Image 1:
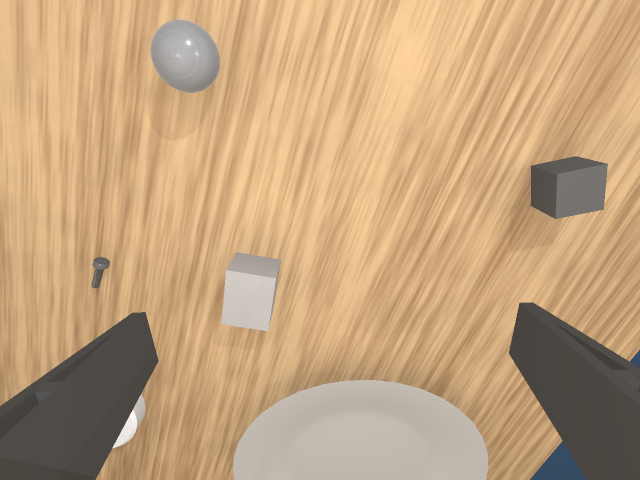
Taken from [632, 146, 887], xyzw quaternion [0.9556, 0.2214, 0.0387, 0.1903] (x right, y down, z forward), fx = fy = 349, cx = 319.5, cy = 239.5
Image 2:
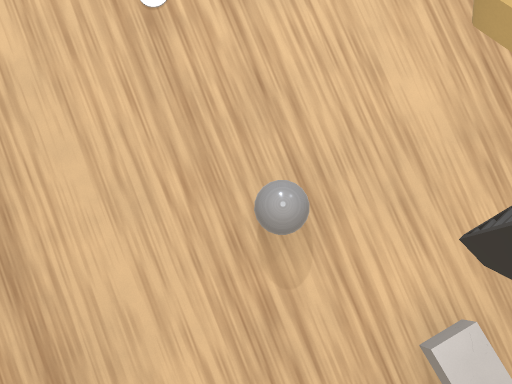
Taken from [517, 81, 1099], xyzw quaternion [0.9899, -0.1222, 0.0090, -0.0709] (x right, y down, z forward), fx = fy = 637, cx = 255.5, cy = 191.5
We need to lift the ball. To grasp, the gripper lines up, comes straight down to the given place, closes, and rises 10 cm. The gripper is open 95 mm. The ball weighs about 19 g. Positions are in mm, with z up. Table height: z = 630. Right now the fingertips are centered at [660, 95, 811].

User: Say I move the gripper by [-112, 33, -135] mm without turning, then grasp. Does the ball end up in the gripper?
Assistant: No.

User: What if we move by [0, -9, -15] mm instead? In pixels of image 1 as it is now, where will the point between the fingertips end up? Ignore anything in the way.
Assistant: [317, 323]

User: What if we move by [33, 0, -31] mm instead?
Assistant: [411, 312]

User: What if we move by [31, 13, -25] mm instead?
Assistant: [432, 289]

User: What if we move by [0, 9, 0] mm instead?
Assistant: [347, 306]
